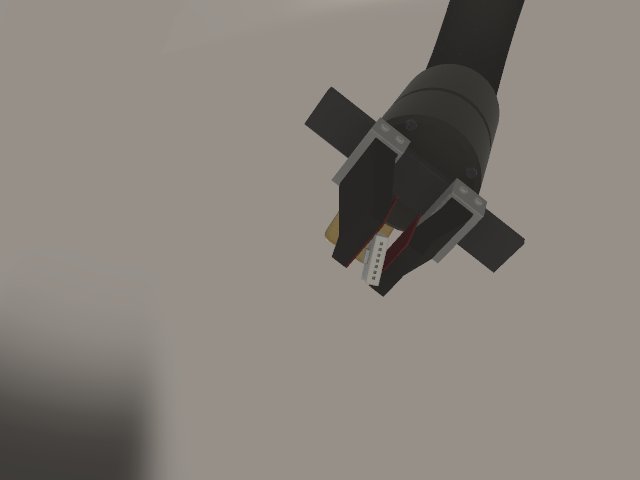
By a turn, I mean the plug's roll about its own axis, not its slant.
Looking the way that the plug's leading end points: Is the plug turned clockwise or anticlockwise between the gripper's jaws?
clockwise
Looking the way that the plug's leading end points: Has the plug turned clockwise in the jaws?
yes
